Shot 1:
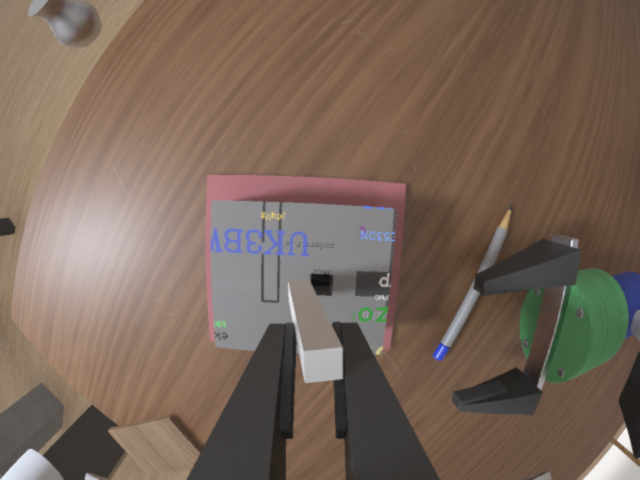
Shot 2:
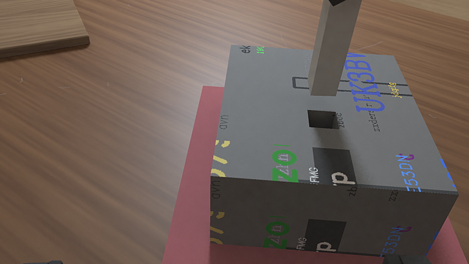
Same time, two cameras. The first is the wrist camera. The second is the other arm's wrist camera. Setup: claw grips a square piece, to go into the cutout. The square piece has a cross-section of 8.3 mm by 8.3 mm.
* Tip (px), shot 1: (298, 289)
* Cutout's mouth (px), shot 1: (321, 284)
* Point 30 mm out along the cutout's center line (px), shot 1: (325, 310)
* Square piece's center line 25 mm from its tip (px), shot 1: (306, 312)
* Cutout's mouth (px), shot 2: (322, 119)
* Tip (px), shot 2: (321, 87)
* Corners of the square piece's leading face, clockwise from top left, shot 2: (307, 79), (331, 80), (335, 96), (310, 95)
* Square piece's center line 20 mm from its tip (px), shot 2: (333, 36)
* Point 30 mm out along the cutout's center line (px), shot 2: (341, 33)
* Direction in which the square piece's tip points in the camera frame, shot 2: [-0.03, 0.69, 0.72]
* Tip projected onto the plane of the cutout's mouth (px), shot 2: (318, 102)
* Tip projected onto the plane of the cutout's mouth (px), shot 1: (299, 285)
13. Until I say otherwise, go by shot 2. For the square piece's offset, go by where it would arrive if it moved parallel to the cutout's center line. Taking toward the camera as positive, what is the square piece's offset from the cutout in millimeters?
-8.9 mm
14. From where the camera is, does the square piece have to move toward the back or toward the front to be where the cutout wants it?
front
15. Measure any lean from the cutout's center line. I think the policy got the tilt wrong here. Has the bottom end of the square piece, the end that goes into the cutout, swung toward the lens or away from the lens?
away
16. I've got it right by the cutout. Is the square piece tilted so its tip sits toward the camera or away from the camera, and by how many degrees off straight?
Tip away from the camera, 7°
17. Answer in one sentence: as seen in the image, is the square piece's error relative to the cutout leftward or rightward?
Its error is leftward.
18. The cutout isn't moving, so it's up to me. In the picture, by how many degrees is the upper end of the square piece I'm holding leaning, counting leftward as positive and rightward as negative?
-2°
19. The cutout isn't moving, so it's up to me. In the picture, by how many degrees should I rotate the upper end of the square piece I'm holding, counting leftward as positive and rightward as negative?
2°
